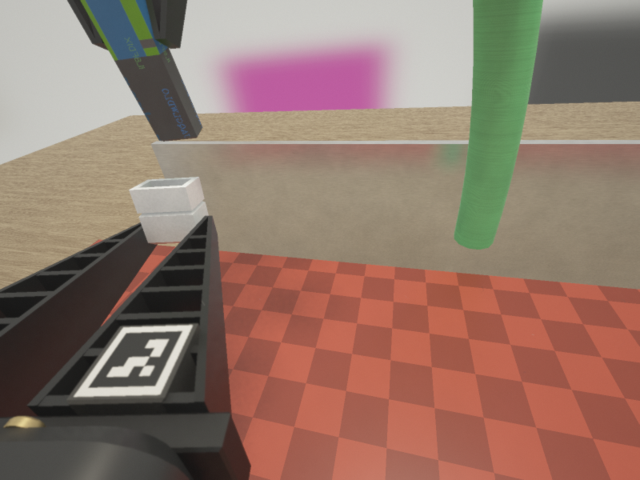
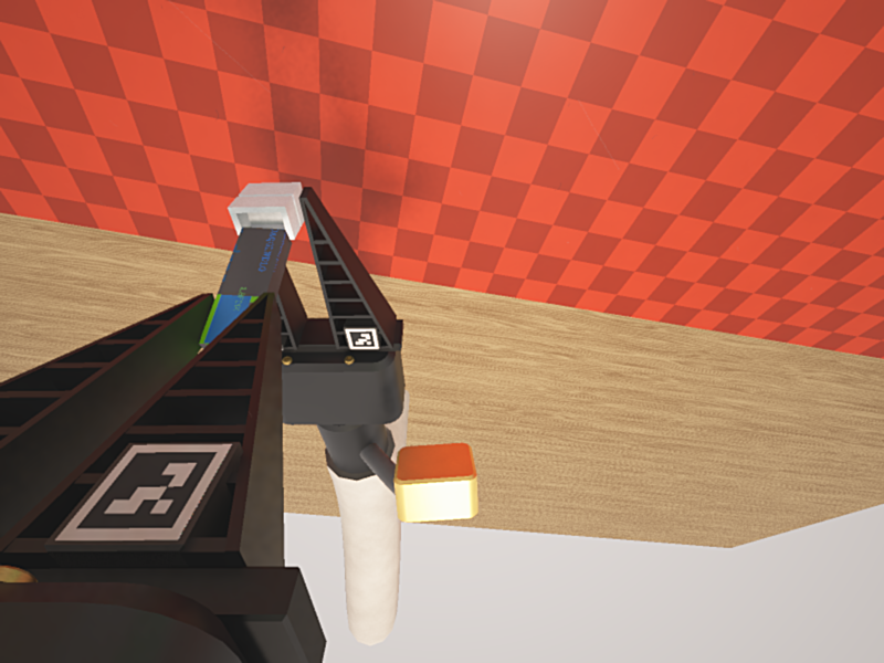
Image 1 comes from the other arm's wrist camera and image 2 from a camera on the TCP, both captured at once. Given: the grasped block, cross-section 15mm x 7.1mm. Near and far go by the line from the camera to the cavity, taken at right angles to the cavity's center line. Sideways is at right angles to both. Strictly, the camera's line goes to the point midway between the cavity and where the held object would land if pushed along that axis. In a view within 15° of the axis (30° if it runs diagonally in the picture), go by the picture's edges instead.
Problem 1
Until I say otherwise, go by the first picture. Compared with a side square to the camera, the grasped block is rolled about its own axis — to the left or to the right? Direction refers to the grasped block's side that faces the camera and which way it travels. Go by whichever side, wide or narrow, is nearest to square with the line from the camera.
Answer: left
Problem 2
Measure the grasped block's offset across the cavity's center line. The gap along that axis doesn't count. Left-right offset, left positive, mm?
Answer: -10 mm
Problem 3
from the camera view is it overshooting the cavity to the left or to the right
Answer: to the right
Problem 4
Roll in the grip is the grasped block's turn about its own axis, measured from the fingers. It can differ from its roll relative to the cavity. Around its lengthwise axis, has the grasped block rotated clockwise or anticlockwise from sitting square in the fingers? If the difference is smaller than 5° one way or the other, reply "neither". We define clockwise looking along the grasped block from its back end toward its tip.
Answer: neither
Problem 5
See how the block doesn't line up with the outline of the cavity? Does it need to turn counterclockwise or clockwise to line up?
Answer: counterclockwise
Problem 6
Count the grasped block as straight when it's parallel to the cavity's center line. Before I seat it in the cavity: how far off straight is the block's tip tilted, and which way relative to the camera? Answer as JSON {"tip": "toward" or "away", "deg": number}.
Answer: {"tip": "away", "deg": 17}
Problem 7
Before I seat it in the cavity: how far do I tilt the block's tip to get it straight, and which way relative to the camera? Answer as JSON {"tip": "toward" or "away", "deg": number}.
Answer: {"tip": "toward", "deg": 17}
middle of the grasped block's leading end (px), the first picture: (182, 136)
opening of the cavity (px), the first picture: (165, 183)
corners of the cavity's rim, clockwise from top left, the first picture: (138, 187), (150, 180), (191, 178), (182, 185)
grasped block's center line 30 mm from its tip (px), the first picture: (138, 46)
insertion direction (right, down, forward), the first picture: [0.06, 0.89, 0.46]
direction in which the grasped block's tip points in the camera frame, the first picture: [0.12, 0.67, 0.73]
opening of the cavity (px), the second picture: (261, 223)
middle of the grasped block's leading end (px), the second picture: (268, 233)
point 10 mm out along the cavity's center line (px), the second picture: (252, 236)
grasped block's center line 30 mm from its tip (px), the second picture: (243, 307)
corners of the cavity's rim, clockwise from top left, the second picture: (235, 213), (280, 212), (287, 234), (243, 234)
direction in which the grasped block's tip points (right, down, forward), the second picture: [0.06, -0.88, 0.47]
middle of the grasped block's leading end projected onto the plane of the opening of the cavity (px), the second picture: (281, 211)
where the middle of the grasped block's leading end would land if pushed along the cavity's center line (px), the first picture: (193, 178)
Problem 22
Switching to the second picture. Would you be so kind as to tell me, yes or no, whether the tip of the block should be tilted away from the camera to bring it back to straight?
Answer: Yes
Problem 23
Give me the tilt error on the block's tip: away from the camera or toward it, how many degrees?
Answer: Toward the camera, 17°
